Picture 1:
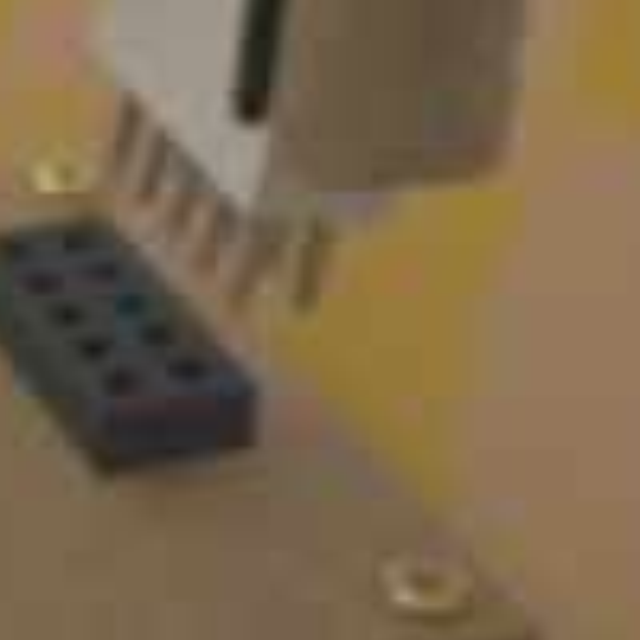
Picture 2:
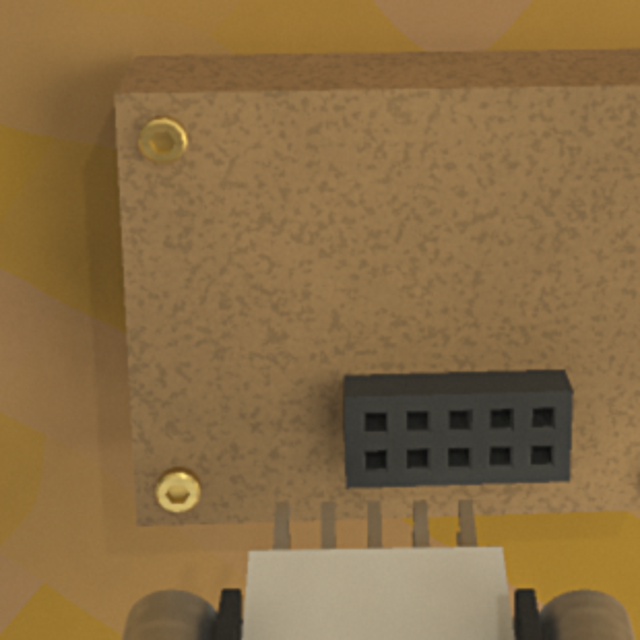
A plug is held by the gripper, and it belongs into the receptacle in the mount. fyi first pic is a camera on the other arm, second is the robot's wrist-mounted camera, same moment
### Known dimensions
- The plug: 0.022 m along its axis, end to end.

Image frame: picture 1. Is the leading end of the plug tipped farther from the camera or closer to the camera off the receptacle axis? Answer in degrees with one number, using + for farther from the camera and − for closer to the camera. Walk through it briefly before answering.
If it were straight, the plug would be seen about 61° from end-on
It's seen about 67° from end-on
Its rear end leans 67 - 61 = 6° farther from the camera, so its leading end points closer to the camera
So: -6

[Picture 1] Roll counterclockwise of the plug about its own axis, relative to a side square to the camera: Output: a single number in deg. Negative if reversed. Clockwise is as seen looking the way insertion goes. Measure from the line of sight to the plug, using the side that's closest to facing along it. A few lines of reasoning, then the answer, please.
Across its leading end, its midline runs from (162, 232) to (243, 237)
Square to the camera, that would run from (158, 220) to (248, 249)
So it's rolled about 32° counterclockwise
So: 32

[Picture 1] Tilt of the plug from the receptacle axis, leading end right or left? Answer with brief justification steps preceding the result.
Leading end at (203, 234)
10 mm back along its center line: (240, 107)
If it were straight, that would be at (207, 107)
The difference has a component of 33.8 px right
At about 14.44 px/mm, that's 33.8 / 14.44 = 2.3 mm
Its rear end leans asin(2.3 / 10) = 13° that way, so its leading end points left
So: left

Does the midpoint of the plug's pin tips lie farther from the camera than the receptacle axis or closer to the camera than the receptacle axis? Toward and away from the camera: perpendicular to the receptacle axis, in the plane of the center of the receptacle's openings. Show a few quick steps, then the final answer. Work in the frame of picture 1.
Picture 1: leading end at (203, 234), receptacle at (101, 307)
Picture 2: leading end at (373, 521), receptacle at (459, 440)
Let g be the gap along the axis, d the offset away from picture 1's camera, and s the offset to the right in picture 1
s ≈ 7.2 mm
In picture 1 it looks 5.3 mm out along the axis: 0.87 g + 0.5 d - 0.01 s = 5.3
In picture 2 it looks -11.2 mm across the axis (right is positive): 0.81 d - 0.59 s = -11.2
Solving: g = 11.1 mm, d = -8.6 mm
So: closer
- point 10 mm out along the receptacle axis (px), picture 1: (104, 188)
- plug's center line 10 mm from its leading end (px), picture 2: (376, 600)
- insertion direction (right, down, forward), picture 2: [-0.05, -0.22, 0.97]
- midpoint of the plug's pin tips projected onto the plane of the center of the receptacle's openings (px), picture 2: (369, 463)
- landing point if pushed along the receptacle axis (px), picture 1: (198, 372)
